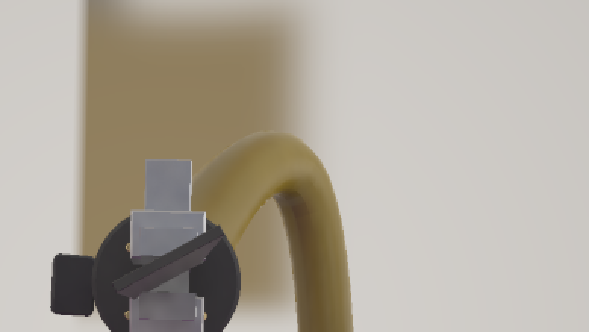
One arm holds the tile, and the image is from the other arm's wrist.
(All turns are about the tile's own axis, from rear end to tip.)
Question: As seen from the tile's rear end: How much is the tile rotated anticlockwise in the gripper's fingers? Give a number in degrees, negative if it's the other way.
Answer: -29.1

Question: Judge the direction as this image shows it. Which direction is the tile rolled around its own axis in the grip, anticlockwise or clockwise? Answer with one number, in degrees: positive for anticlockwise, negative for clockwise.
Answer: 29.1

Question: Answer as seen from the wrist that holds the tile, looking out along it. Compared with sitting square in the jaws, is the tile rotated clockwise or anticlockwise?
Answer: Clockwise
